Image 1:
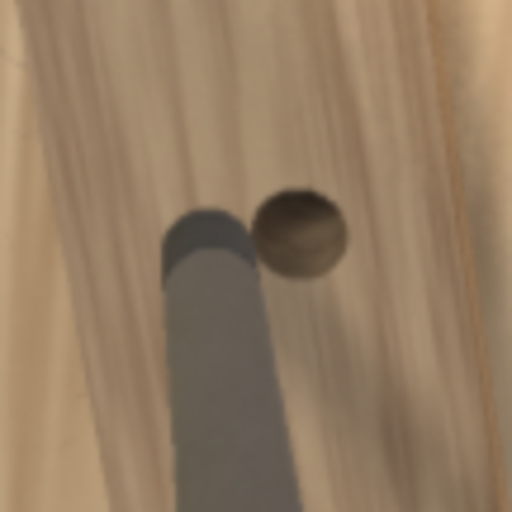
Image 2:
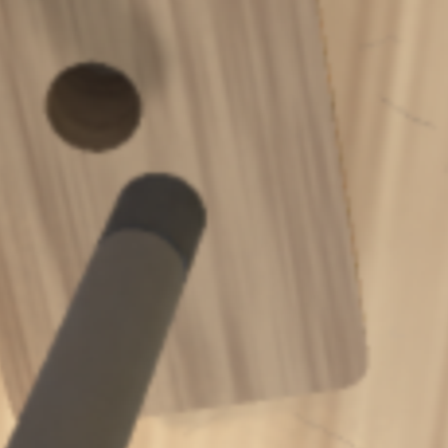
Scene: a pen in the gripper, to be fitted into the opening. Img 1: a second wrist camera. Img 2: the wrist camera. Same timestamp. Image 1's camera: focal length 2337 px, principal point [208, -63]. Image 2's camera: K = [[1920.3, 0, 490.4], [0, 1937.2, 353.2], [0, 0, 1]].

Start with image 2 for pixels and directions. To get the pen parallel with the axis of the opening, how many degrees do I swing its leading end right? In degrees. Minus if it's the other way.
-8

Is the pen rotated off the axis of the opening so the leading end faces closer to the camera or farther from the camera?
Closer

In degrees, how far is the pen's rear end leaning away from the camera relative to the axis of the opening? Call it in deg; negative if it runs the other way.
5

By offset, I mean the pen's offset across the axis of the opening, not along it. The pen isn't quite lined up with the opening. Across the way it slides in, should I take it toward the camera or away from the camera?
toward
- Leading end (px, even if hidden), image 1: [207, 250]
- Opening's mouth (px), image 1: [299, 234]
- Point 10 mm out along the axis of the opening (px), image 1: [292, 272]
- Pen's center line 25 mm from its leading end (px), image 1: [218, 343]
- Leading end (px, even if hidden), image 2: [163, 209]
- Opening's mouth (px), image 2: [93, 107]
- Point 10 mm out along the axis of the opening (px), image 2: [86, 142]
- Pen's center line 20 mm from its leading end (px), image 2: [123, 308]
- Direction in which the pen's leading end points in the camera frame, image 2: [0.04, -0.52, 0.86]
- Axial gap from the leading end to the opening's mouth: 16.3 mm
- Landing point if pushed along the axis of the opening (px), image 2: [169, 148]
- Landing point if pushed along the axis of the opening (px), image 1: [223, 190]

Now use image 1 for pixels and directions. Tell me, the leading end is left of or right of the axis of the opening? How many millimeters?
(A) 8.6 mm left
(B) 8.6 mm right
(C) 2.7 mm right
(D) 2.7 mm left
A

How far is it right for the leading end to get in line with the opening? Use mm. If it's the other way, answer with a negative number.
8.6
